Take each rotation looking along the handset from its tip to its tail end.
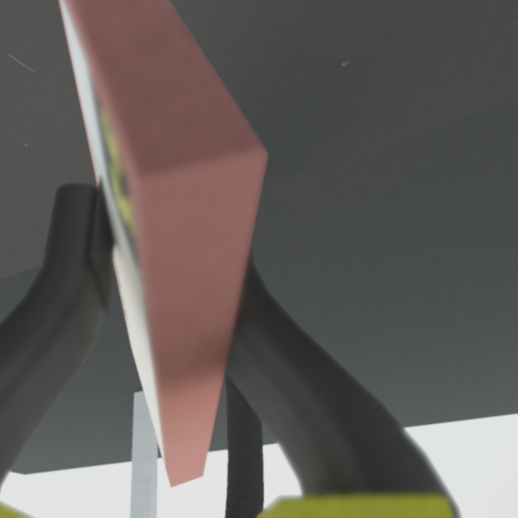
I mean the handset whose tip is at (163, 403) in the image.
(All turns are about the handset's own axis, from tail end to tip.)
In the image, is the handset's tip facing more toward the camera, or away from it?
away

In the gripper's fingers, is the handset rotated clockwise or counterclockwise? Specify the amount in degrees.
clockwise, 16.8 degrees
